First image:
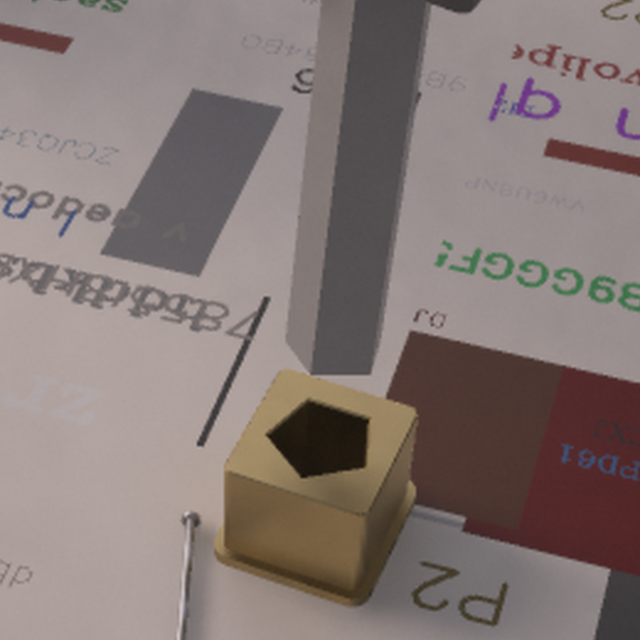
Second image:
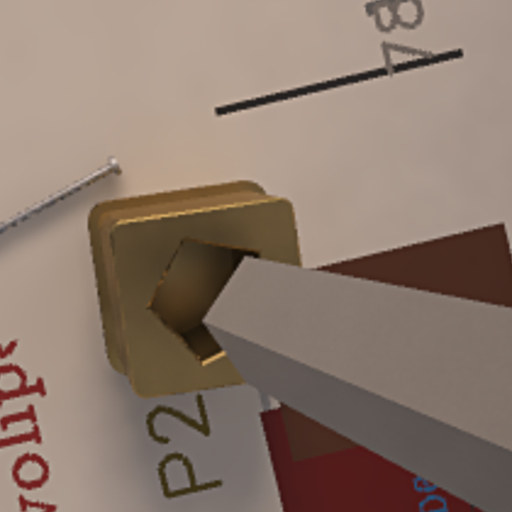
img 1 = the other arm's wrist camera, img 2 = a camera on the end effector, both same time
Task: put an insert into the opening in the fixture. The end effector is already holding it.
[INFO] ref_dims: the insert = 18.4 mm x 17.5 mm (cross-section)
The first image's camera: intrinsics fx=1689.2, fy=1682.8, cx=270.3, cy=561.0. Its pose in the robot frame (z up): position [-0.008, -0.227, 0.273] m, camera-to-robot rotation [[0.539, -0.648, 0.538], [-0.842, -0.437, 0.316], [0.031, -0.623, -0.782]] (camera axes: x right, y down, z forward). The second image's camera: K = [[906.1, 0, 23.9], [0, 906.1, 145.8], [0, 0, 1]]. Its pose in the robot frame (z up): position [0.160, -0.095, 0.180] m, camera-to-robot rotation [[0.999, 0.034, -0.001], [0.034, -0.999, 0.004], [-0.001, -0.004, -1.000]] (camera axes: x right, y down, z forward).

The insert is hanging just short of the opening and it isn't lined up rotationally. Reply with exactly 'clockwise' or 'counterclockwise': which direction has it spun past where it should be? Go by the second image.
clockwise
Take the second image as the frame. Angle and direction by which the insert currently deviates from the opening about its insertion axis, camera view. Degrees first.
8.4° clockwise
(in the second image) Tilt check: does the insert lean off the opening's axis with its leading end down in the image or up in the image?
down
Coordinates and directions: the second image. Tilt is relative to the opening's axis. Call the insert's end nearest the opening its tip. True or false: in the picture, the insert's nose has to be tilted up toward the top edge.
True
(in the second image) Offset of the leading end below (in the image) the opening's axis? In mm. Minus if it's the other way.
0
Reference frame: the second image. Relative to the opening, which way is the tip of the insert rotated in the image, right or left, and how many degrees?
Left, 9.4 degrees
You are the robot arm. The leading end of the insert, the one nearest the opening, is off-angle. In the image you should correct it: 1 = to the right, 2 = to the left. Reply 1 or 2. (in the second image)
1
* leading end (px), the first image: (335, 350)
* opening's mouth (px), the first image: (322, 438)
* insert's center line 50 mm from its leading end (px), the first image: (366, 109)
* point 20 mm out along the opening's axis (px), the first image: (328, 366)
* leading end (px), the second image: (265, 319)
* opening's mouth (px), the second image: (213, 298)
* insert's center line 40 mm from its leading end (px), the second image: (431, 376)
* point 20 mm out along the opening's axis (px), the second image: (241, 320)
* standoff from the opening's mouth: 21 mm
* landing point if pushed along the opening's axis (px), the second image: (232, 295)
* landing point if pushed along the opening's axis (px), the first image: (328, 427)
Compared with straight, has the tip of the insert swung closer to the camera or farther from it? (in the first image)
closer
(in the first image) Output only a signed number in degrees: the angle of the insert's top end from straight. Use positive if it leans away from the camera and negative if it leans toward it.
9.4
